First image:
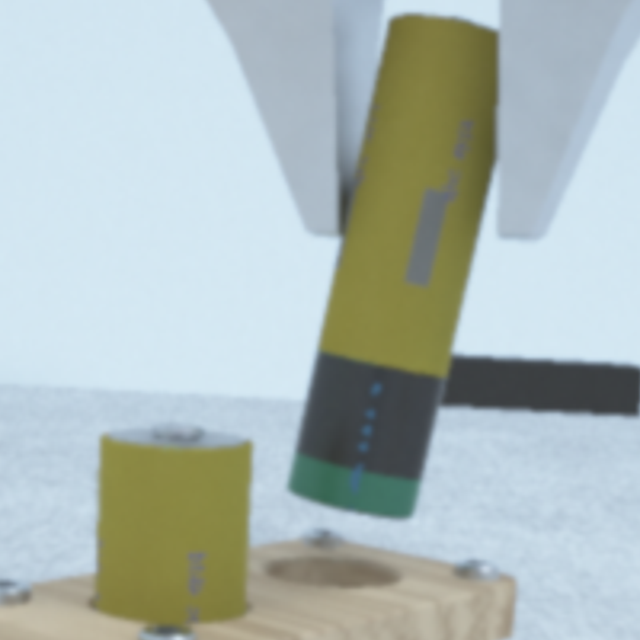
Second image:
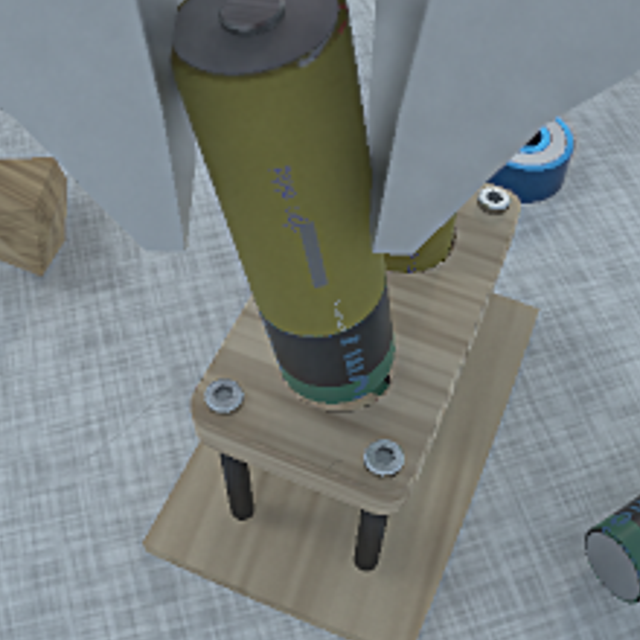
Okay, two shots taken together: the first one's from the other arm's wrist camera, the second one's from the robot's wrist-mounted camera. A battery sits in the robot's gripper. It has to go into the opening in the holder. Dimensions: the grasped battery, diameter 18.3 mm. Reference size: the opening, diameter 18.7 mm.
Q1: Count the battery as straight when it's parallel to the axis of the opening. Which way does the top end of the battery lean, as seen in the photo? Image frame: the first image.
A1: Right
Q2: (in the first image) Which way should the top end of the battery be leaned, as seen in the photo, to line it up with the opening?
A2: Left
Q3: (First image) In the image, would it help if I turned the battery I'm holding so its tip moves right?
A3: Yes
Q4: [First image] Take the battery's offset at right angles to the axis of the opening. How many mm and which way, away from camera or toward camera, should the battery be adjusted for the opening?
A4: 4.0 mm toward the camera.
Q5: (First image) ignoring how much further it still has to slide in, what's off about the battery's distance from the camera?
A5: it's too far
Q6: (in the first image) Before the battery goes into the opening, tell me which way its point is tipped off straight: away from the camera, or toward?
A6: Toward
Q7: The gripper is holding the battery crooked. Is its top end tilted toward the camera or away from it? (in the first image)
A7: away
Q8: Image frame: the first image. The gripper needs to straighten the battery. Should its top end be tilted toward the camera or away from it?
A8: toward
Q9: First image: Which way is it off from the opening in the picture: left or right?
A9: Right
